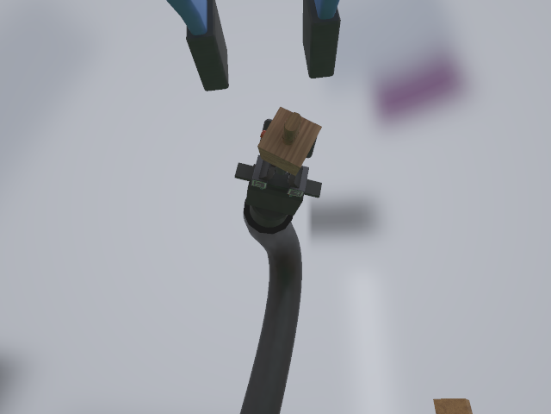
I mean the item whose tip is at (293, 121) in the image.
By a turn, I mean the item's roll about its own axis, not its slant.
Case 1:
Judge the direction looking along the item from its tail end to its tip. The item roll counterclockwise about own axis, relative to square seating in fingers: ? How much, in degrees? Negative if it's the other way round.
15
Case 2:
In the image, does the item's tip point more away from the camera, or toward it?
toward
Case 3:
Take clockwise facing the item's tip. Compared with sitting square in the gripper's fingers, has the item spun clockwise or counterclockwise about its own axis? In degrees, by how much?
clockwise, 15°
